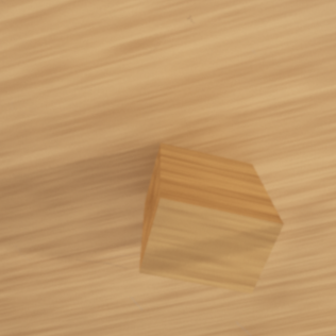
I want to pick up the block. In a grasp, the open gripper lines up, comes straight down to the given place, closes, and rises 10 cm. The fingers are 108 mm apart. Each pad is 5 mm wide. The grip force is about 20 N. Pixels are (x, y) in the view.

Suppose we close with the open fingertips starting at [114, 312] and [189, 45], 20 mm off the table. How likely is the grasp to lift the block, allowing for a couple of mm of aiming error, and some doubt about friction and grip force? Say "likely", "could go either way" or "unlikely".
could go either way
